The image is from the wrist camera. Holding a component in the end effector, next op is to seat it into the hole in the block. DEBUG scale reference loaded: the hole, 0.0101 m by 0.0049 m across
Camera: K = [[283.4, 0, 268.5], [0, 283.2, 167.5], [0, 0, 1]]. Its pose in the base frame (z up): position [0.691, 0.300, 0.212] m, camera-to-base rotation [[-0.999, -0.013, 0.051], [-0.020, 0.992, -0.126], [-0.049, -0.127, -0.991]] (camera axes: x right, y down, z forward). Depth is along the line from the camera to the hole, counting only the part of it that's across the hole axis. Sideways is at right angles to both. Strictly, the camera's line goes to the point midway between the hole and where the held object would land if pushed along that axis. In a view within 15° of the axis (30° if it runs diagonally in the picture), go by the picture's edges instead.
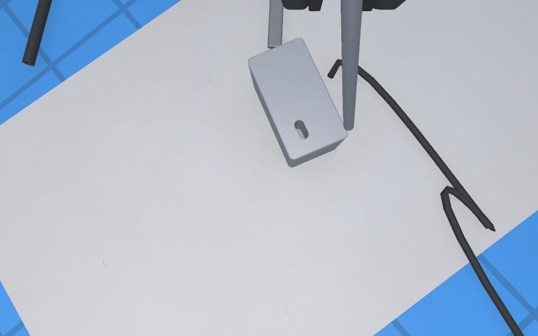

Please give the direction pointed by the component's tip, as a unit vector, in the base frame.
[-0.21, 0.13, -0.97]

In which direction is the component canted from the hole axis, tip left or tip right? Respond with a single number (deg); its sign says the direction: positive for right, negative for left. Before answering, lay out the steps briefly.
Tip at [348, 120]
50 mm back along its center line: [350, 19]
If it were straight, that would be at [407, 43]
The difference has a component of 61.7 px left
At about 5.11 px/mm, that's 61.7 / 5.11 = 12.1 mm
Its tail end leans asin(12.1 / 50) = 14° that way, so its tip points right
Answer: 14

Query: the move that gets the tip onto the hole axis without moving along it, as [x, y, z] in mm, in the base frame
[15.1, -5.1, 0.0]

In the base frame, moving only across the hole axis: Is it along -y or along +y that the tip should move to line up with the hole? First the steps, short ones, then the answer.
Move right ≈ -15.8 mm, along [-0.90, 0.43, 0.00]
Move farther from the camera ≈ -1.8 mm, along [-0.43, -0.90, 0.00]
y: -15.8 × 0.43 + -1.8 × -0.9 = -5.2 mm
Answer: -y

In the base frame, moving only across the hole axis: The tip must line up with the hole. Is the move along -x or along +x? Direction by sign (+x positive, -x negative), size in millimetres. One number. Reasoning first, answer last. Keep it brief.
Move right ≈ -15.8 mm, along [-0.90, 0.43, 0.00]
Move farther from the camera ≈ -1.8 mm, along [-0.43, -0.90, 0.00]
x: -15.8 × -0.9 + -1.8 × -0.43 = 15.0 mm
Answer: 15.0

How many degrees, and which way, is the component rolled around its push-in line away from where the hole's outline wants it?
23° clockwise.

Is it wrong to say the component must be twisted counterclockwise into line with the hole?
No
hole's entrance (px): [301, 129]
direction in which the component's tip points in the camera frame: [0.25, 0.25, 0.93]
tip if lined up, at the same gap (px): [307, 106]
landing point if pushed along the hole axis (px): [332, 140]
